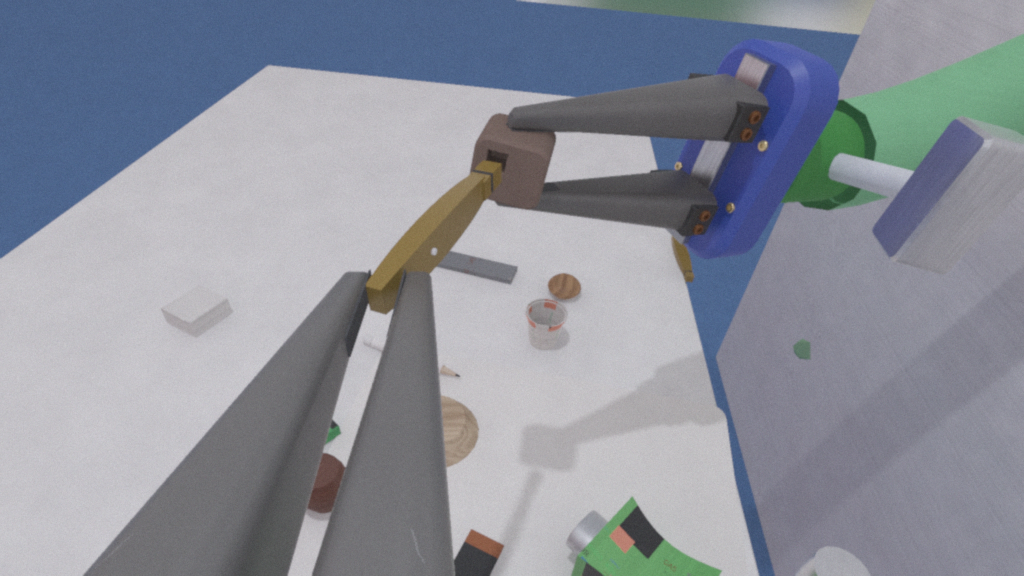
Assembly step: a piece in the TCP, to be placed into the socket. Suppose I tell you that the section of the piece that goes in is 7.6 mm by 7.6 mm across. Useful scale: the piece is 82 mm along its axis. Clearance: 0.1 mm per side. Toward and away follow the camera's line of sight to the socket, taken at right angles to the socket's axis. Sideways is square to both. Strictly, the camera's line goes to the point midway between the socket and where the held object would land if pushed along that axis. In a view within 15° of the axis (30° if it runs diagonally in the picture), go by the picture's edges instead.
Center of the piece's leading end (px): [492, 170]
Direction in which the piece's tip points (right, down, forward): [0.37, -0.60, 0.71]
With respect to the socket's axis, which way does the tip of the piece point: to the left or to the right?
Right
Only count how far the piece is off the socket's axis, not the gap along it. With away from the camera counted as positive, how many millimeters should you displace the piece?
-1.3 mm
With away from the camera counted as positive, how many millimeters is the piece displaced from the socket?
1.3 mm
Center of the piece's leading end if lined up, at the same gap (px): [493, 167]
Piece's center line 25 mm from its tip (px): [464, 201]
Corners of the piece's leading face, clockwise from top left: [483, 159], [501, 163], [502, 181], [484, 177]
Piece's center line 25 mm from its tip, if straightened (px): [478, 200]
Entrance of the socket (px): [496, 161]
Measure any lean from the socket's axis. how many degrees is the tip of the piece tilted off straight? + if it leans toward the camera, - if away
+8°
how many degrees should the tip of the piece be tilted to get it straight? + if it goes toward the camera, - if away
-8°
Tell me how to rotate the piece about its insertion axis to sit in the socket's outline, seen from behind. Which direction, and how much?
Clockwise, 12 degrees
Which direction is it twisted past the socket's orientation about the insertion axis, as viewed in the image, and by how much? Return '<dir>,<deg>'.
counterclockwise,12
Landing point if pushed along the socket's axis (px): [495, 164]
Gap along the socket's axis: 5.4 mm
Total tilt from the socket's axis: 13°
